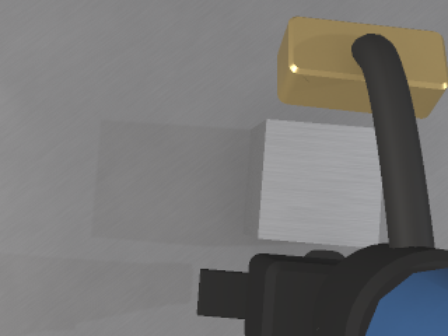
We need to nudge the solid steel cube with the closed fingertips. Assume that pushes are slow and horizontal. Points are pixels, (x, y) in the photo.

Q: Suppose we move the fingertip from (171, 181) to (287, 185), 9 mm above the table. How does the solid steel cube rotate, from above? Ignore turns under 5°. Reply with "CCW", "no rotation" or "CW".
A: no rotation
